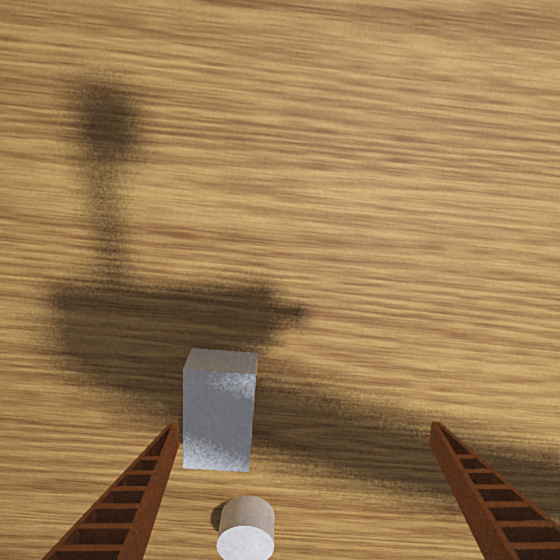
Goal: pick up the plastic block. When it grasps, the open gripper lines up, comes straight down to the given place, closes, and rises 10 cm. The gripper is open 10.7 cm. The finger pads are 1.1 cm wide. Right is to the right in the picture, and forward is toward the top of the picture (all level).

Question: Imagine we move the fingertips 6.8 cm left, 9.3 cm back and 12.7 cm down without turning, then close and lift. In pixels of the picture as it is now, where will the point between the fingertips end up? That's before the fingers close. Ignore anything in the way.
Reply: (209, 414)

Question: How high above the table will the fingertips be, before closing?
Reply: 1.8 cm

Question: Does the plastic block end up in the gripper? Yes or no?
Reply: Yes
